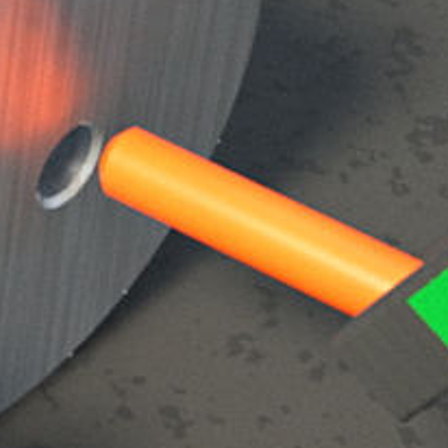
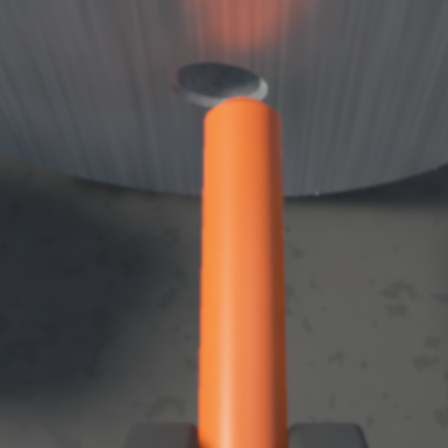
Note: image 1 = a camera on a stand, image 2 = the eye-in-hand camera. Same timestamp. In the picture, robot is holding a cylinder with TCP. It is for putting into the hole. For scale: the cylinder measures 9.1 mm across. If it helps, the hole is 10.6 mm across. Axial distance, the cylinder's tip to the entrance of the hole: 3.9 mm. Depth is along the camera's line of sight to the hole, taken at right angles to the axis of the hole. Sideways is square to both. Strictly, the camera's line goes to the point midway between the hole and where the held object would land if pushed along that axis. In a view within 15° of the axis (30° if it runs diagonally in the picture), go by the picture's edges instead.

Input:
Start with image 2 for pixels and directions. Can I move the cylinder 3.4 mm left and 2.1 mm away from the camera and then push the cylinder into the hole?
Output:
Not yet. Tilt the cylinder's rear end 5 degrees left and 5 degrees away from the camera, pivoting on its tip. Then make that move, and push it straight in.
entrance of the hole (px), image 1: (69, 165)
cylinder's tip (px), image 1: (114, 157)
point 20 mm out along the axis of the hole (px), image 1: (197, 250)
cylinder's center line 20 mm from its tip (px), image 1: (253, 224)
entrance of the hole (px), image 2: (217, 86)
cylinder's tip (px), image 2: (243, 110)
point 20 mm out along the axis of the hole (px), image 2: (201, 240)
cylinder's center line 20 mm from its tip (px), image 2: (243, 266)
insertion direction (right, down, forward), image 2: [0.09, -0.89, 0.45]
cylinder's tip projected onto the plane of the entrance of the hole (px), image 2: (246, 81)
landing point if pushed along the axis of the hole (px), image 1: (89, 141)
